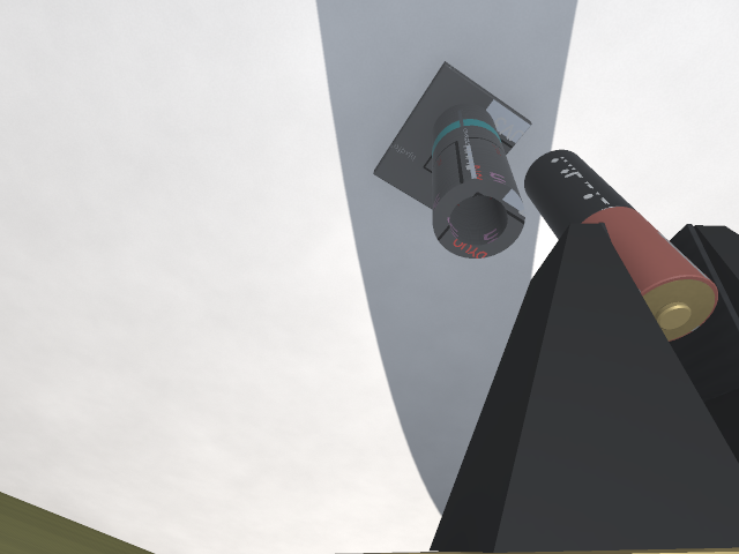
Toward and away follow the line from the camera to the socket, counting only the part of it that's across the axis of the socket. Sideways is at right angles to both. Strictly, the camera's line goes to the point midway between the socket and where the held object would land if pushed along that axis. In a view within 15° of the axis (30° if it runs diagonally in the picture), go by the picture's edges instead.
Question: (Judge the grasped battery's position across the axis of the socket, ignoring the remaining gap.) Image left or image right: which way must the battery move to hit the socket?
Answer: Image left

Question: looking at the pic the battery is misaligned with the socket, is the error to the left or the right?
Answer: to the right

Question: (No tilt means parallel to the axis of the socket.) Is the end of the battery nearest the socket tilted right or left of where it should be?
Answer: left

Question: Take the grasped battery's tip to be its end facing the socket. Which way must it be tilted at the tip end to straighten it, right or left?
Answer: right

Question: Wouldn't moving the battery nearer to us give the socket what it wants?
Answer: No
